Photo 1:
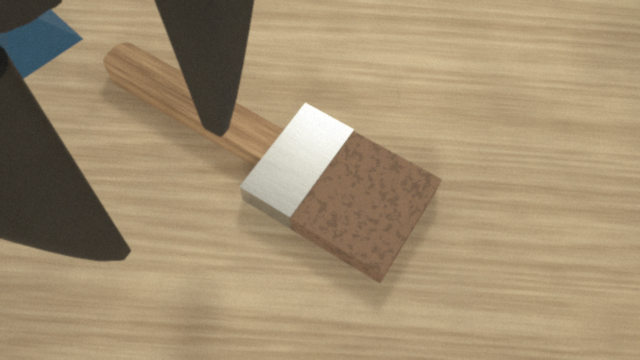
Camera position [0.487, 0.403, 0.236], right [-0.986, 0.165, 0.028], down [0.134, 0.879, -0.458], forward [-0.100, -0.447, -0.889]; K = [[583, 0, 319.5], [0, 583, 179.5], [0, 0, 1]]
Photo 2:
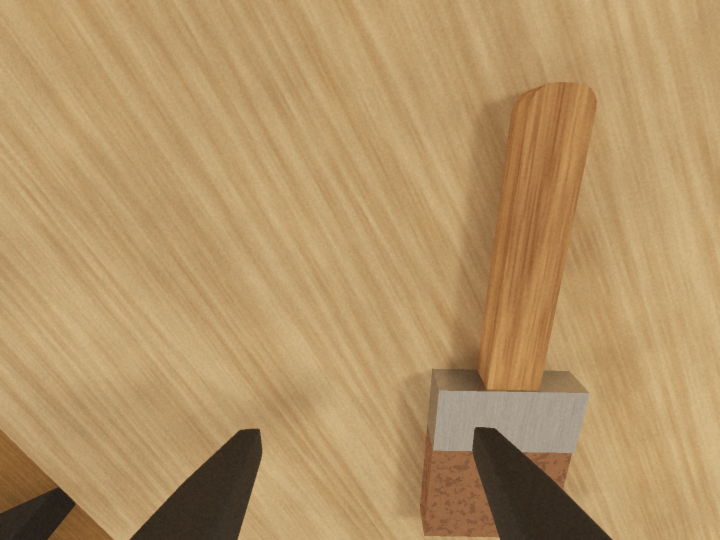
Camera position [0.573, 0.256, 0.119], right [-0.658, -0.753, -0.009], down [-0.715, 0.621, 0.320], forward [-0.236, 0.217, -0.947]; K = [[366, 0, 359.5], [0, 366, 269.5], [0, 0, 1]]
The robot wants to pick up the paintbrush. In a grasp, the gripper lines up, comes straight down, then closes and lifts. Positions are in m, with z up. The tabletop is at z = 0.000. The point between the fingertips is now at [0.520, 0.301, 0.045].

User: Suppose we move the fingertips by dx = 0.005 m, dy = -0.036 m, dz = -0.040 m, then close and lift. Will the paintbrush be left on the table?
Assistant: Yes.
